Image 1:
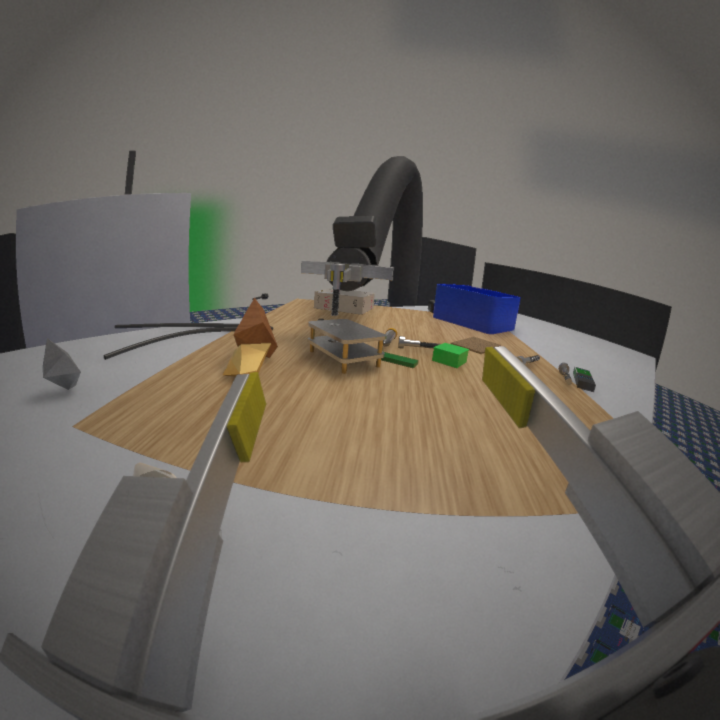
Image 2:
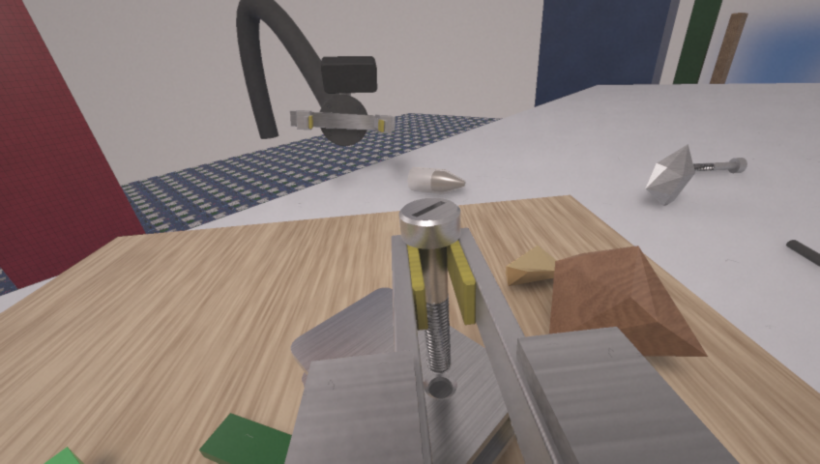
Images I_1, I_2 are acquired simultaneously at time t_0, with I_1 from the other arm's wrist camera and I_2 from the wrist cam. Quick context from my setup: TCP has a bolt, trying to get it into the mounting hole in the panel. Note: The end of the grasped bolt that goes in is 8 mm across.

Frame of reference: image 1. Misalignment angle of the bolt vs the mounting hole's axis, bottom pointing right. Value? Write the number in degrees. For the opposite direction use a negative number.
0
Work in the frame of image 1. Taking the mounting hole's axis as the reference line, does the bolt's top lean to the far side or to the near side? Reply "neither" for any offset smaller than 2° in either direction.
neither
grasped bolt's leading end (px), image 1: [334, 315]
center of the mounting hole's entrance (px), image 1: [334, 324]
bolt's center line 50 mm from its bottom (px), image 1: [337, 269]
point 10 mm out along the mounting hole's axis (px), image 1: [334, 315]
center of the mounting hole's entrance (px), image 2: [440, 384]
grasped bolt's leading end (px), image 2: [439, 364]
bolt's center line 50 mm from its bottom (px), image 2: [430, 228]
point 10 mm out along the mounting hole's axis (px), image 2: [438, 364]
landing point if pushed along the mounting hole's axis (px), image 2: [440, 384]
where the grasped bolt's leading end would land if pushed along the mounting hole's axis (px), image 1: [334, 324]
